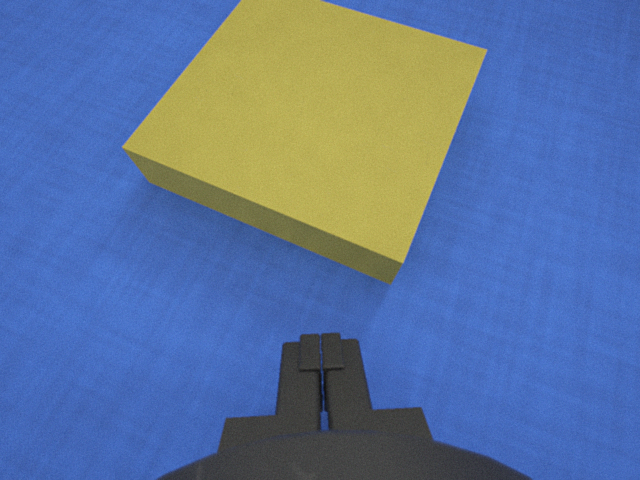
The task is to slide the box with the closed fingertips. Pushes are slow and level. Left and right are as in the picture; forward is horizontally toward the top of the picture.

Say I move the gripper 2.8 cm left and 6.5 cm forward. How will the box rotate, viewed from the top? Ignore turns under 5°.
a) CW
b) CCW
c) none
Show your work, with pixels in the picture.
The push goes from (321, 354) to (249, 177).
In the picture, it goes mostly up.
The center of mass is at (316, 116).
The push's line passes left of the center of mass.
Pushing up, left of the center of mass, turns it clockwise.
Answer: a

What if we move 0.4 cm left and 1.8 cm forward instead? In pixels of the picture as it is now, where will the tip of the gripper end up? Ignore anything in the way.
(309, 297)
